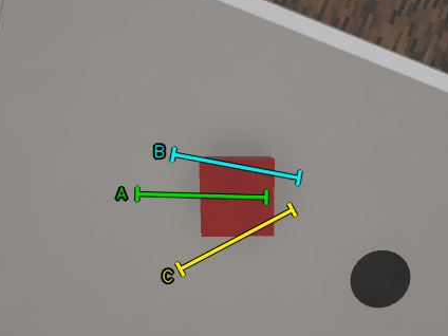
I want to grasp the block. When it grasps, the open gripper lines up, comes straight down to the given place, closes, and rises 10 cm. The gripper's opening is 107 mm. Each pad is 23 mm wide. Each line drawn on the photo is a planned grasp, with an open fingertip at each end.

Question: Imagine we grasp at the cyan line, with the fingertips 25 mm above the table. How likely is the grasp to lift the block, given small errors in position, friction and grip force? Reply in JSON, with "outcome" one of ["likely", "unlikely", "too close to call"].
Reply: {"outcome": "likely"}
